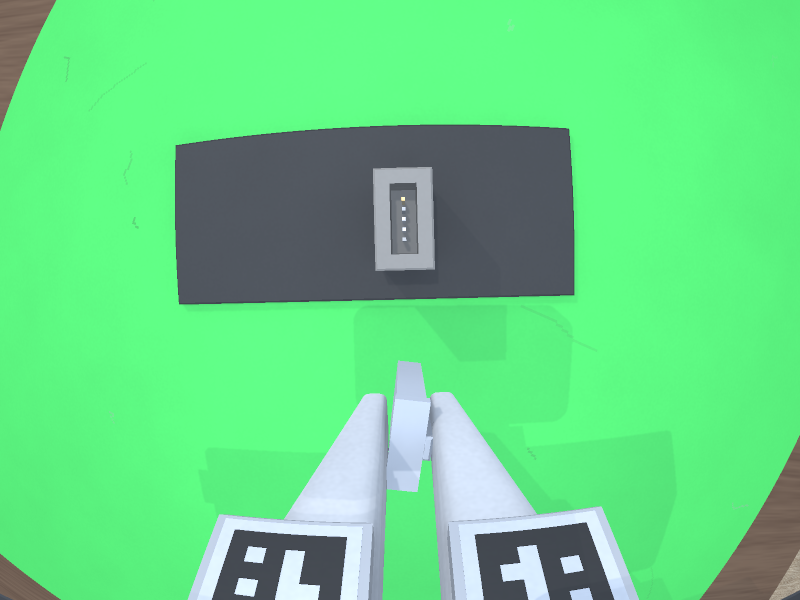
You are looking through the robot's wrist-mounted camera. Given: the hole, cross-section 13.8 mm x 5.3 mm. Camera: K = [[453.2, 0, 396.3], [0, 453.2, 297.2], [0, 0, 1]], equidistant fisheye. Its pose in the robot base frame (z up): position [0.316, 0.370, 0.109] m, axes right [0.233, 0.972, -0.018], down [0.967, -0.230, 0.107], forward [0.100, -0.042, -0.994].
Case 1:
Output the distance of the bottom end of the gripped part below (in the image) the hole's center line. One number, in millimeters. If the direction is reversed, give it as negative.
34.4
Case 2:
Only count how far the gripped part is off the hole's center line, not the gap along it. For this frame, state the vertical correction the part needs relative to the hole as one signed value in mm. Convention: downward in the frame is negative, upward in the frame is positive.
+34.4 mm
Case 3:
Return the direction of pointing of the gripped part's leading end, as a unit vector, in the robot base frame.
[0.01, -0.01, -1.00]
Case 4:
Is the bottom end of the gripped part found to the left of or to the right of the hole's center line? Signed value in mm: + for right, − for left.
0.4
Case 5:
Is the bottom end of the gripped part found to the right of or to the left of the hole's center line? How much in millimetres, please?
0.4 mm right
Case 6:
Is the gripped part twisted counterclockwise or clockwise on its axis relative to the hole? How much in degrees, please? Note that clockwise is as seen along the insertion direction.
8 deg clockwise
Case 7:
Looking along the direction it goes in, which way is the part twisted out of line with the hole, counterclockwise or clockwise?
It's twisted 8° clockwise out of line.
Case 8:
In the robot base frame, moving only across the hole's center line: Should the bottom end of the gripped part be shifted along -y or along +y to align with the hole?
+y
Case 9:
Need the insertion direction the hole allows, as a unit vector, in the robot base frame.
[0.00, 0.00, -1.00]
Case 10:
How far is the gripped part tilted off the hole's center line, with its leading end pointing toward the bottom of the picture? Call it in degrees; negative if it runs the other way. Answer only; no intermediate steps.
1
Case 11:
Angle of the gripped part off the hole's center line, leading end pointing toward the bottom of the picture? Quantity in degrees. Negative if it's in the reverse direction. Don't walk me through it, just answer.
1
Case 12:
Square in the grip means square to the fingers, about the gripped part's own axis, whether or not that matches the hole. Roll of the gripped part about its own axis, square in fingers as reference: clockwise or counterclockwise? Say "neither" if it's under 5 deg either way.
clockwise
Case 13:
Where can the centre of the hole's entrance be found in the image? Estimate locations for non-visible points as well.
(403, 218)
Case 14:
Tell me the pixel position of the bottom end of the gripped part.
(405, 392)
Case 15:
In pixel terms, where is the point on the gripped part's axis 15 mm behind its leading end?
(406, 418)
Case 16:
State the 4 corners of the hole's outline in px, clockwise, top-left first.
(389, 183), (416, 182), (418, 253), (391, 254)
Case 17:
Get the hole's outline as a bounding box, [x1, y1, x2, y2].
[389, 182, 418, 254]
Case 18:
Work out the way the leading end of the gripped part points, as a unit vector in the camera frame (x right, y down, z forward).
[0.01, -0.09, 1.00]
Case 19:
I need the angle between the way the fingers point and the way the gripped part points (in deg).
18
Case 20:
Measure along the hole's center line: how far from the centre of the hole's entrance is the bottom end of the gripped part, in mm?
Hard to tell from nearly end-on: probably 0 to 7 mm. A side view would settle it.
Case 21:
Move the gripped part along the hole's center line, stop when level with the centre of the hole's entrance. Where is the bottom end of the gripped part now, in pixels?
(405, 392)
